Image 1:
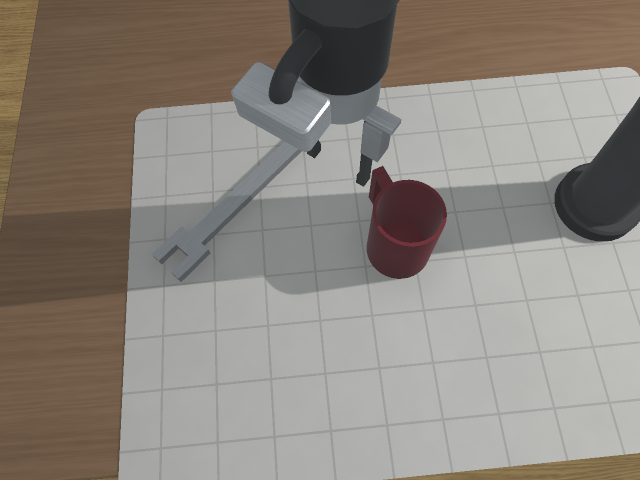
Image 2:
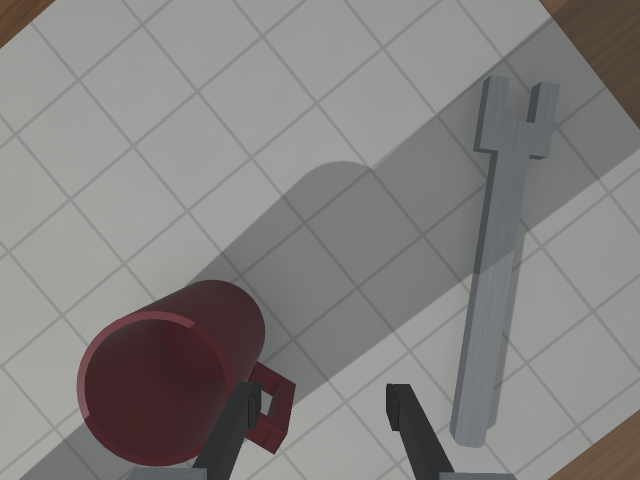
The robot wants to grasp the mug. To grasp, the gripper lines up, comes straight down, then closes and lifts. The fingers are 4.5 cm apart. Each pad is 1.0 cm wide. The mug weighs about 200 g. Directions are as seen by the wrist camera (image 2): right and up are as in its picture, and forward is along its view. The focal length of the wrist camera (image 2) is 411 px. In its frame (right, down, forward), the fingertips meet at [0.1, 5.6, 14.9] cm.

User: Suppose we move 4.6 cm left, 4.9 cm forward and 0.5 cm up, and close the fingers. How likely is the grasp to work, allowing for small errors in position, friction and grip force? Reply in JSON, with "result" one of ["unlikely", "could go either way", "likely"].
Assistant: {"result": "likely"}
